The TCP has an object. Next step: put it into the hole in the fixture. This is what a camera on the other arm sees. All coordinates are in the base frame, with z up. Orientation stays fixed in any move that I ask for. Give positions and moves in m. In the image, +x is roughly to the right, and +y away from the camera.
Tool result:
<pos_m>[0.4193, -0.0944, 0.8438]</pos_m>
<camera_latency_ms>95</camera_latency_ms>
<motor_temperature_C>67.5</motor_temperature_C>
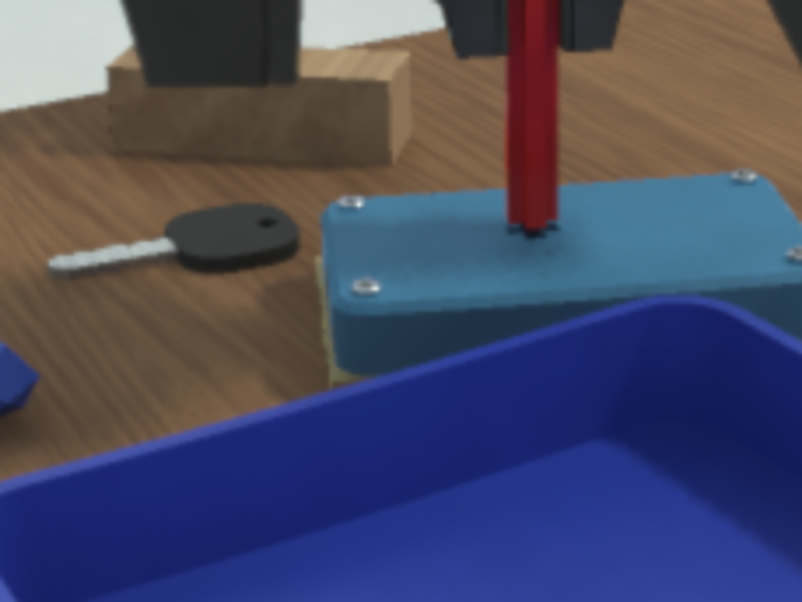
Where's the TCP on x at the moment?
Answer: 0.4193
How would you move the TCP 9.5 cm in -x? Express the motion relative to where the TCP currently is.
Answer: [-0.0950, 0.0000, 0.0000]
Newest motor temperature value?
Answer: 67.5 C
